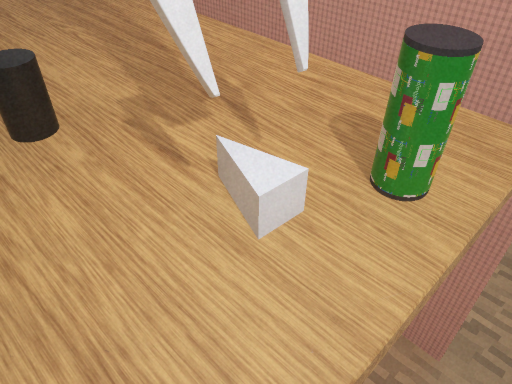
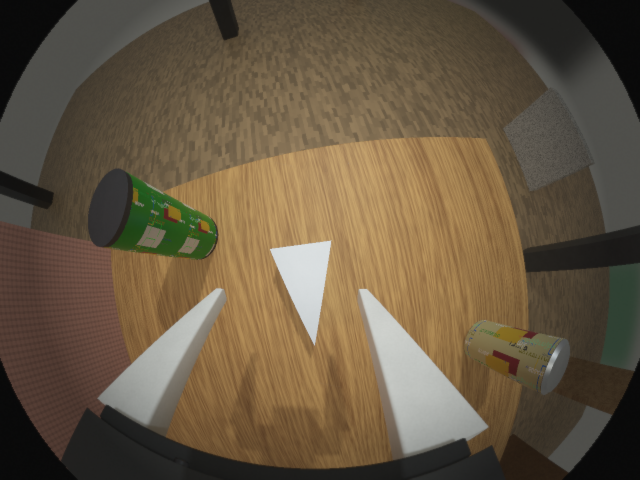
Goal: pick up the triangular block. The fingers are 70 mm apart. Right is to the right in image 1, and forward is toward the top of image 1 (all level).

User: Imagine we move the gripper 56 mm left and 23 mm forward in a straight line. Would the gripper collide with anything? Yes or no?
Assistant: No
